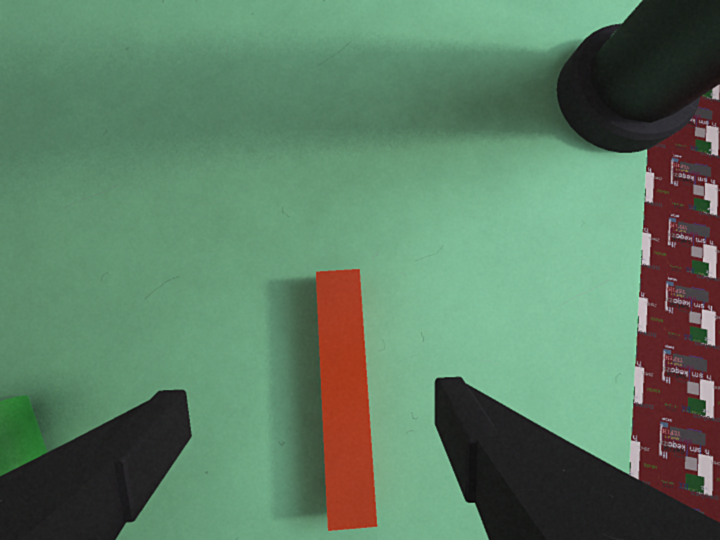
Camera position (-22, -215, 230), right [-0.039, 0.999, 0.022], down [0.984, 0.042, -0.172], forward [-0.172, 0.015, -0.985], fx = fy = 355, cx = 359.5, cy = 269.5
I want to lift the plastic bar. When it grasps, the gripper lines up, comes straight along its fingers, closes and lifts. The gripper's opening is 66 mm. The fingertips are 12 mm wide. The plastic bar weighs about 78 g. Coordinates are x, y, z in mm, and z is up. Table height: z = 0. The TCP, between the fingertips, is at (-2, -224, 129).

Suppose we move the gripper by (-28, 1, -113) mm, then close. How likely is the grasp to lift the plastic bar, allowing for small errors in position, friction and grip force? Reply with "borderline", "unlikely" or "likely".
likely

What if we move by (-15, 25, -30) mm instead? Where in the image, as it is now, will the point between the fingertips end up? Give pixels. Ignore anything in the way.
(394, 349)

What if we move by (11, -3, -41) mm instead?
(315, 415)
